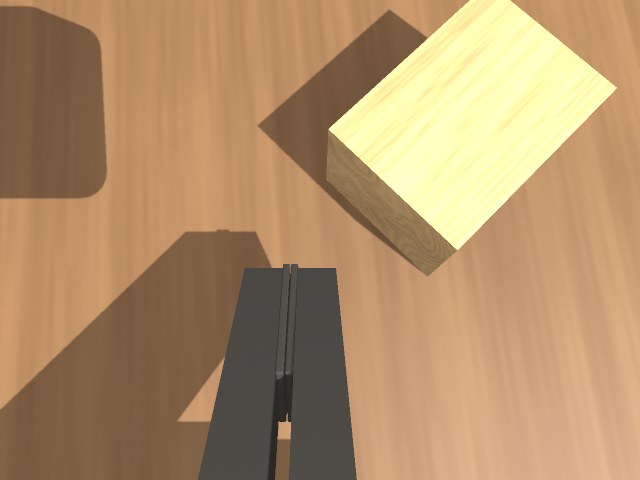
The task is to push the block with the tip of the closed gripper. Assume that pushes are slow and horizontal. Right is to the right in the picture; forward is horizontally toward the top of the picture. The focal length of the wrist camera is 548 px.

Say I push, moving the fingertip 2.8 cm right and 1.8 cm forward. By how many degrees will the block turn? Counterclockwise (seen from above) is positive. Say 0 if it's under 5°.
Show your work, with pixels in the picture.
The push goes from (291, 287) to (433, 196).
In the picture, it goes mostly right.
The center of mass is at (456, 138). Projected to the push's height, it's at (468, 118).
The push's line passes below the center of mass.
Pushing right, below the center of mass, turns it counterclockwise.
Answer: 14

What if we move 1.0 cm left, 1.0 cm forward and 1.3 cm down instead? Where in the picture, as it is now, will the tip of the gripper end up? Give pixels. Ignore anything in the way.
(246, 252)
